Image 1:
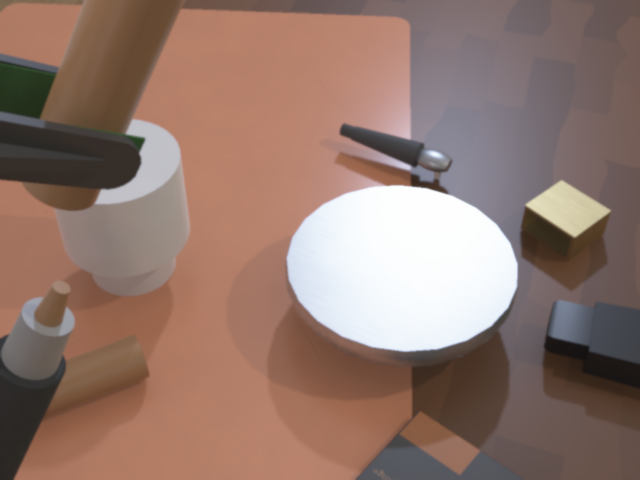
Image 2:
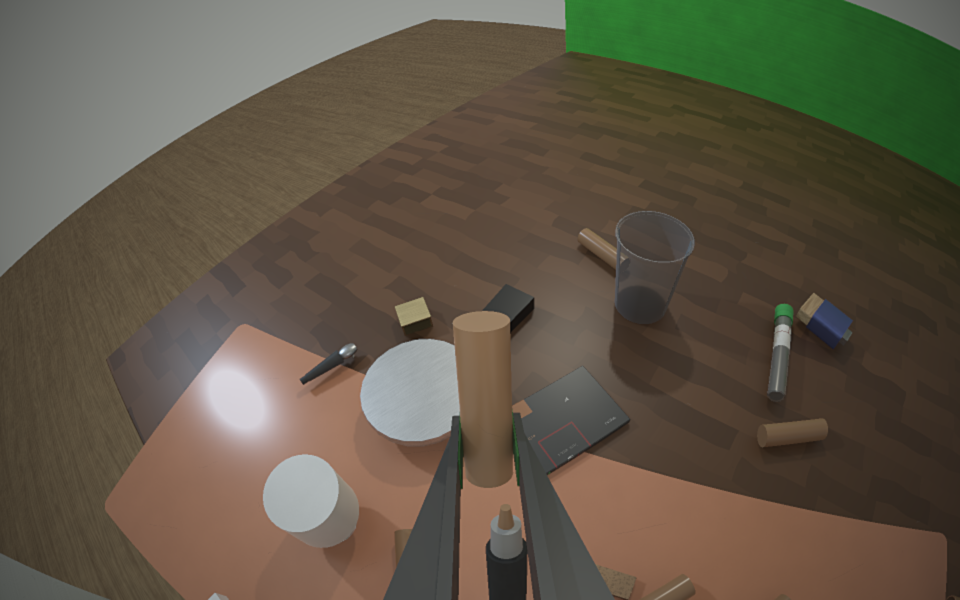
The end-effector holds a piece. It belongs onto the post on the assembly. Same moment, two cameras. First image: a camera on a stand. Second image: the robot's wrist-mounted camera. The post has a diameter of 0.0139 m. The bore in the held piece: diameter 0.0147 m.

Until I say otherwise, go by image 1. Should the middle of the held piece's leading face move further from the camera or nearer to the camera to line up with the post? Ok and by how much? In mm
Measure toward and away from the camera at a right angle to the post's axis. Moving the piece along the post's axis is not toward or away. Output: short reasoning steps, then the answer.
Image 1: leading end at [59, 185], post at [61, 287]
Image 2: leading end at [489, 472], post at [505, 507]
Let g be the gap along the axis, d the offset away from image 1's camera, and s the offset to the right in image 1
s ≈ -9.0 mm
In image 1 it looks 19.9 mm out along the axis: 0.76 g + 0.66 d + 0.02 s = 19.9
In image 2 it looks -5.3 mm across the axis (right is positive): -0.91 d + 0.41 s = -5.3
Solving: g = 24.9 mm, d = 1.8 mm
=> 1.8 mm nearer
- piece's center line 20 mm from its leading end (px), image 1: [89, 111]
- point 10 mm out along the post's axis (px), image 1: [75, 256]
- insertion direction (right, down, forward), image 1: [-0.46, 0.72, 0.52]
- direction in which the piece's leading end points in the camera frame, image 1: [-0.46, 0.72, 0.52]
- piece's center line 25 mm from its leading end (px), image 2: [486, 414]
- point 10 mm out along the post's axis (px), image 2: [505, 489]
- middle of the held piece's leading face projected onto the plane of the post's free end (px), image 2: [491, 521]
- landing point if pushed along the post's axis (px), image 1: [25, 267]
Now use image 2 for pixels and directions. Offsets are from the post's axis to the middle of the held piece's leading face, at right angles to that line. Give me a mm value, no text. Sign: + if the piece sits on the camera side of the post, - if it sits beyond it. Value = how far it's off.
7.4
